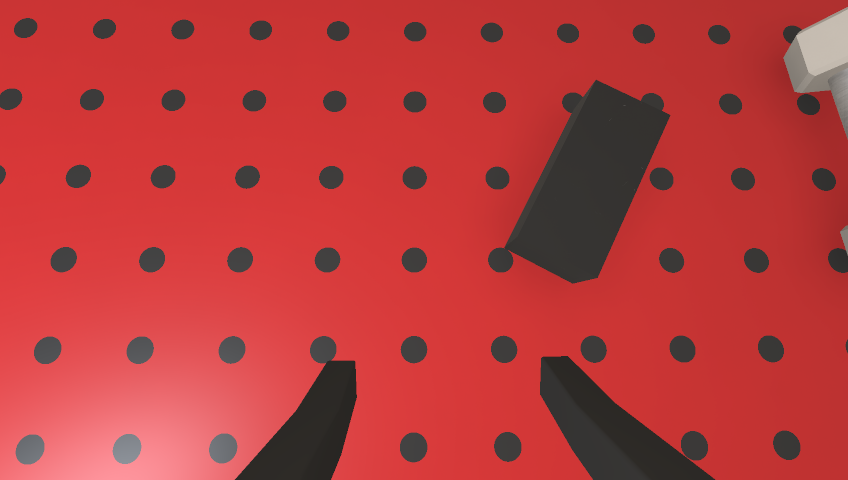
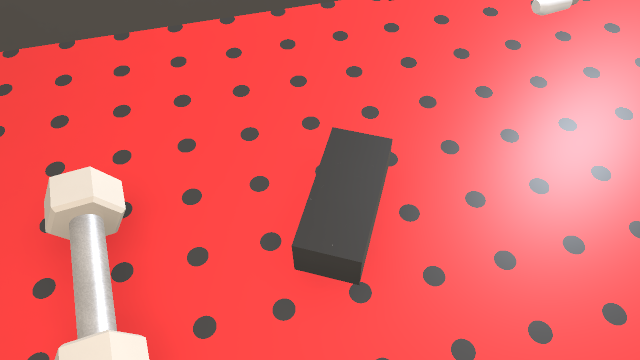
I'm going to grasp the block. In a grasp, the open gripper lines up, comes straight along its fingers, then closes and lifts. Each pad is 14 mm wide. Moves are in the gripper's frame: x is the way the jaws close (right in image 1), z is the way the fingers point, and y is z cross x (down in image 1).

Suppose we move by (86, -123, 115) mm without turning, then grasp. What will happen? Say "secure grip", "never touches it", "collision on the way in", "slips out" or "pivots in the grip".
never touches it

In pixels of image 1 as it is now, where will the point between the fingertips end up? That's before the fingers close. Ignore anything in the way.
(580, 78)
